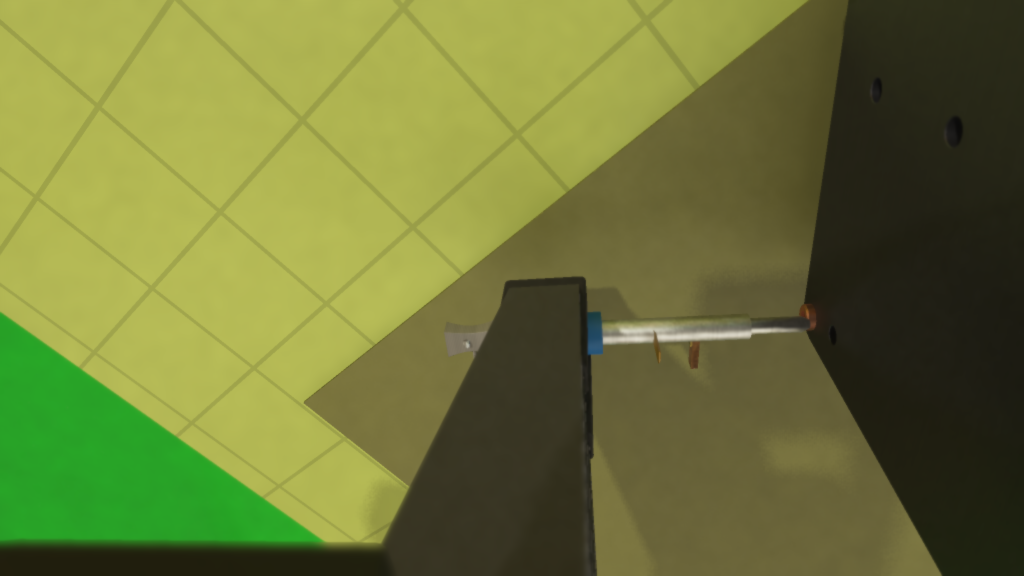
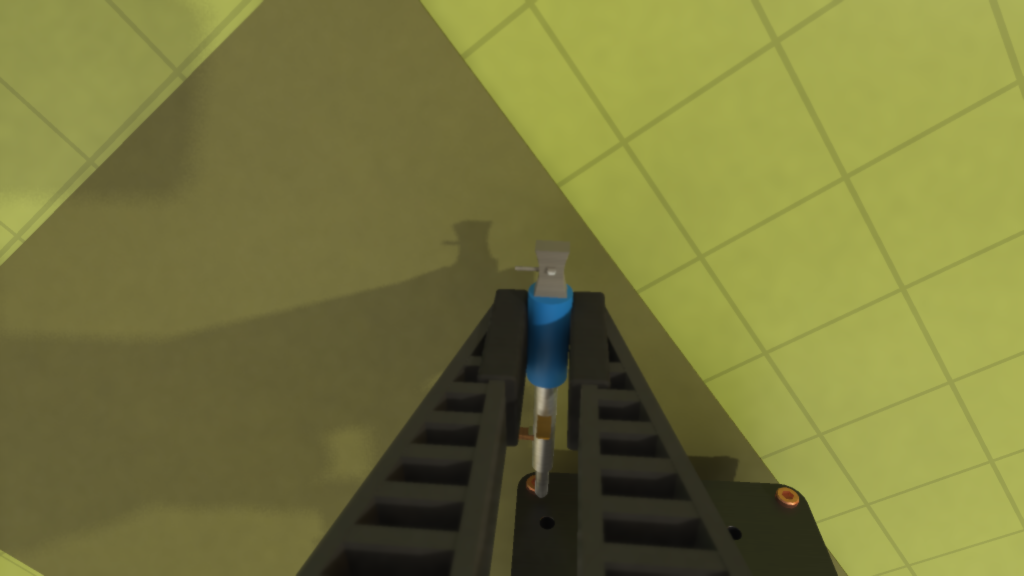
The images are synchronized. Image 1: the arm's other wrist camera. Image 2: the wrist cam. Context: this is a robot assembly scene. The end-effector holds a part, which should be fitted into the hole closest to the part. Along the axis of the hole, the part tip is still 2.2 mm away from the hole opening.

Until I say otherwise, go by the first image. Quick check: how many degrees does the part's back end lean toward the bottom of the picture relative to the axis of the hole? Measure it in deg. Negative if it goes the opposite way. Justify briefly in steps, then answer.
Leading end at (808, 323)
50 mm back along its center line: (576, 333)
If it were straight, that would be at (577, 331)
The difference has a component of 2.4 px toward the bottom of the picture
At about 4.41 px/mm, that's 2.4 / 4.41 = 0.5 mm
Its back end leans asin(0.5 / 50) = 1° that way, so its leading end points toward the top of the picture
Answer: +1

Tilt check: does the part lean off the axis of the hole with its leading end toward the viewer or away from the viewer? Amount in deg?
away, 2°

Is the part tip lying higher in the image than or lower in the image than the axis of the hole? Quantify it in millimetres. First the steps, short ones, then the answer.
Leading end at (808, 323), hole at (832, 335)
Gap along the axis ≈ 2.2 mm
Pushed straight in, it lands at (819, 323)
Its miss has a component of 12.4 px toward the top of the picture
Scale that way ≈ 4.77 px/mm
Offset = 12.4 / 4.77 = 2.6 mm
Answer: higher, 2.6 mm

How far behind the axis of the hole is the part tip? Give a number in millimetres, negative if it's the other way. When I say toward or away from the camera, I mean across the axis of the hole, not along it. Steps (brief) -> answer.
The first image: leading end at (808, 323), hole at (832, 335)
The second image: leading end at (541, 494), hole at (547, 522)
Let g be the gap along the axis, d the offset away from the first image's camera, and s the offset downward in the first image
s ≈ -2.6 mm
In the first image it looks 4.4 mm out along the axis: 0.94 g + 0.33 d = 4.4
In the second image it looks -1.9 mm across the axis (right is positive): -0.57 d - 0.82 s = -1.9
Solving: g = 2.2 mm, d = 7.1 mm
Answer: +7.1
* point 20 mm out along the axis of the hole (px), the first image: (730, 338)
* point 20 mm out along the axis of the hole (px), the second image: (548, 470)
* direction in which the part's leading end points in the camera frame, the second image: [0.00, 0.83, 0.56]
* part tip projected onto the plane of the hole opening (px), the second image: (541, 500)

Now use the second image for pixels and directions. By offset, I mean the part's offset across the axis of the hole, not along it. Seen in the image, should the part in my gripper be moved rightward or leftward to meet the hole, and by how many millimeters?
Rightward, 1.9 mm

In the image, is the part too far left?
Yes

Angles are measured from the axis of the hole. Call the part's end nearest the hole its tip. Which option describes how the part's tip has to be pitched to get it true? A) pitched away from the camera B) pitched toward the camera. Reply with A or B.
B

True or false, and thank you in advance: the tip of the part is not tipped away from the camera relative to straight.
False
